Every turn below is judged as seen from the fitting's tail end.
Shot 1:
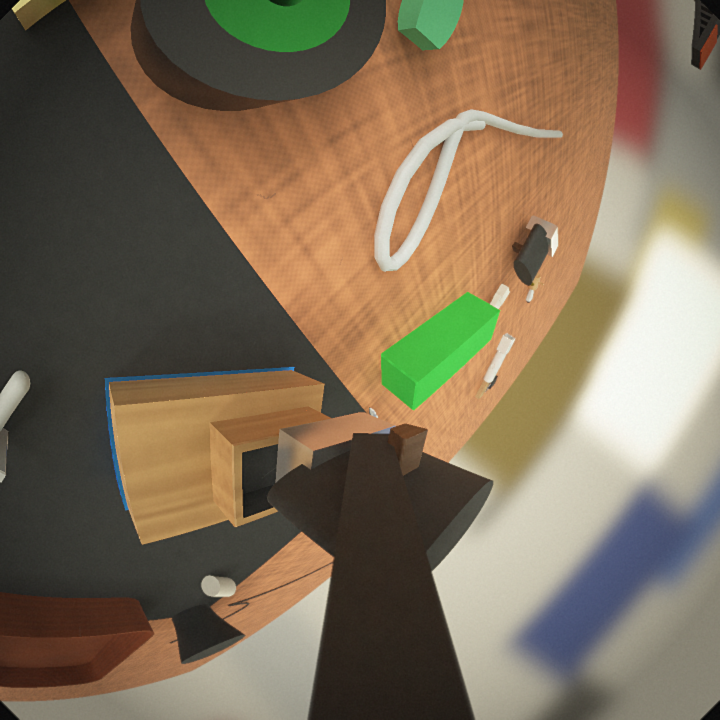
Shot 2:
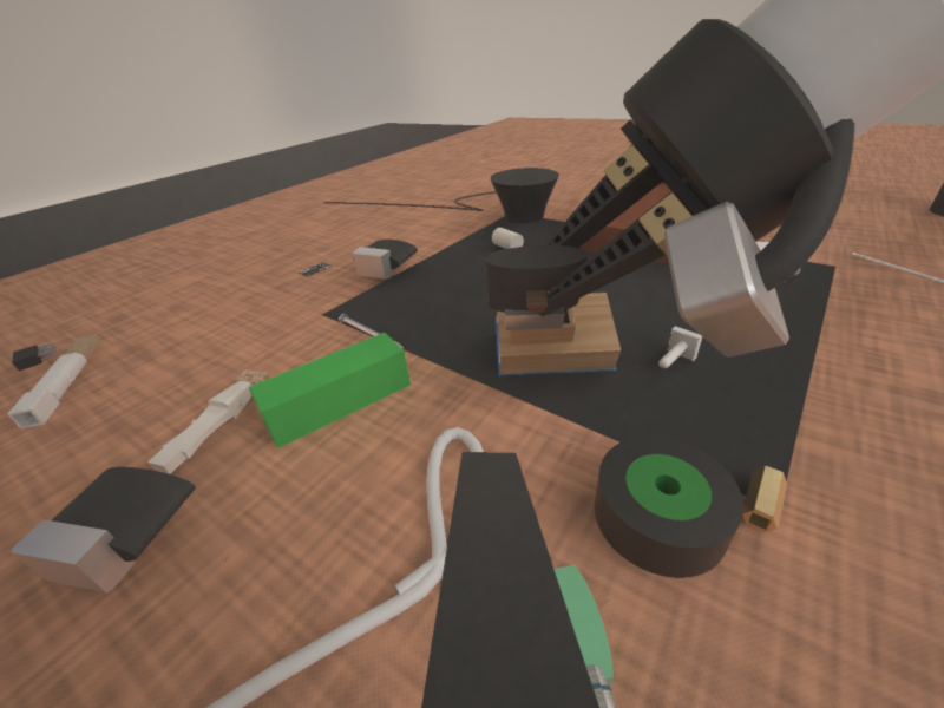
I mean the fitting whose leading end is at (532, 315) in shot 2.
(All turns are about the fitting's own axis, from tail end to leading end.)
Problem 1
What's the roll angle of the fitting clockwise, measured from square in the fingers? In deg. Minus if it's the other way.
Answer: 13
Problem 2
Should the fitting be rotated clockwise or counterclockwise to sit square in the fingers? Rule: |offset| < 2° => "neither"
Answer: Counterclockwise
